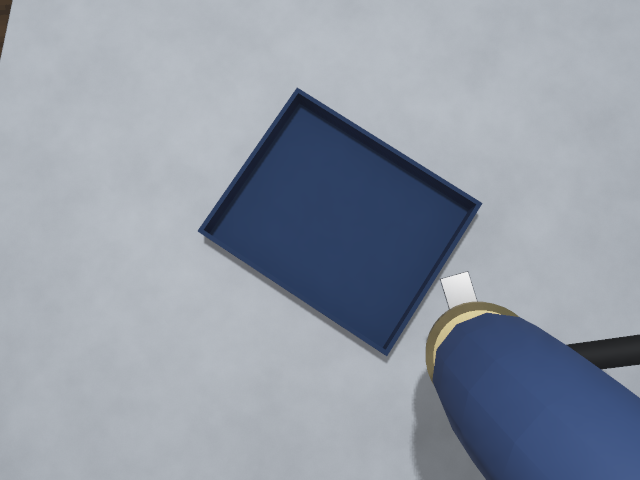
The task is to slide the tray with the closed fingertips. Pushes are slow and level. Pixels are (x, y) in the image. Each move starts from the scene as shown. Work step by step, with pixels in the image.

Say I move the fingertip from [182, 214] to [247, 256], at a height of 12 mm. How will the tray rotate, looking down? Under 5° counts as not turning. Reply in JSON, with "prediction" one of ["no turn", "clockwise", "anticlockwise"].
Center of mass: [339, 221]
Looking along the push, its line passes 74 mm right of the center of mass.
Pushing on the right turns it counterclockwise.
Answer: {"prediction": "anticlockwise"}

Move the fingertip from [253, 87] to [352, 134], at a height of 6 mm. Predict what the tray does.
Center of mass: [339, 221]
Looking along the push, its line passes 81 mm left of the center of mass.
Pushing on the left turns it clockwise.
Answer: It slides, and turns clockwise by about 20° (seen from above).

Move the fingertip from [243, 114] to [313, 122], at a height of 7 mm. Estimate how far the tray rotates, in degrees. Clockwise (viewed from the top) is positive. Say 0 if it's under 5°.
Center of mass: [339, 221]
Looking along the push, its line passes 91 mm left of the center of mass.
Pushing on the left turns it clockwise.
Answer: 13
